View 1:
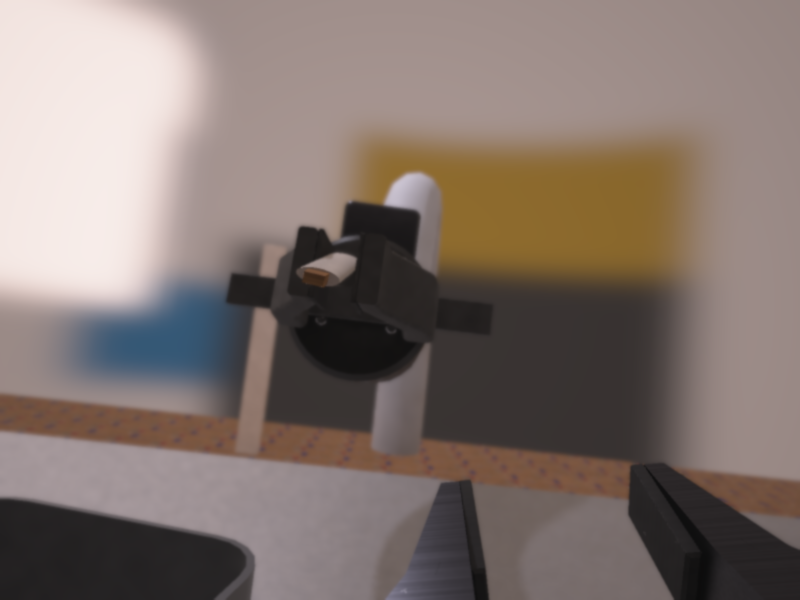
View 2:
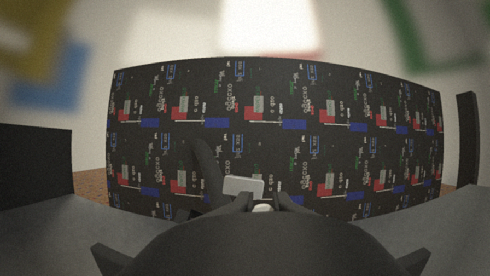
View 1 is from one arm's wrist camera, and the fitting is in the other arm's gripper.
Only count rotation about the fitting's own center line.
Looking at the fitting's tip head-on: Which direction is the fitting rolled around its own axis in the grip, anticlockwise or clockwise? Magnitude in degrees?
clockwise, 7 deg
